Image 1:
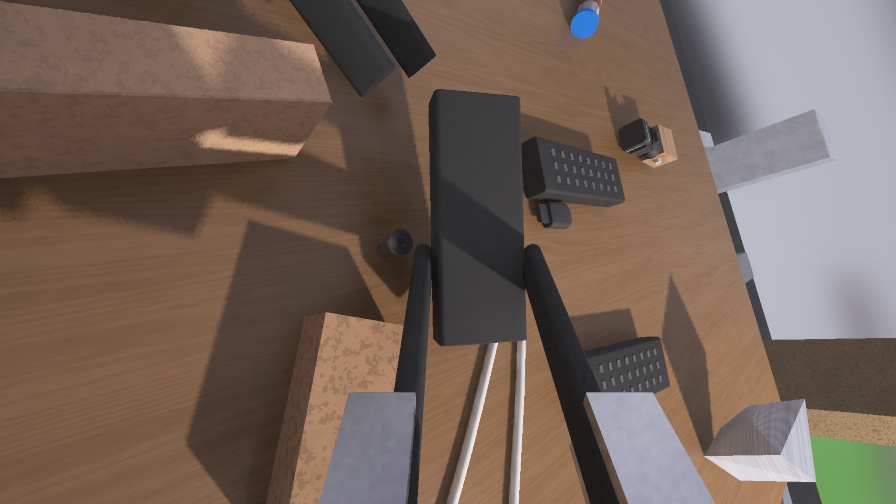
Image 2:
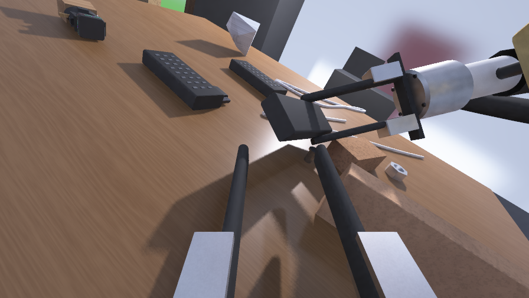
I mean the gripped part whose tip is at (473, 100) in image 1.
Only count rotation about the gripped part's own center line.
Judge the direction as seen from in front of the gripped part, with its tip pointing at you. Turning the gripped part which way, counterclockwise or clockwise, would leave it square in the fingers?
clockwise
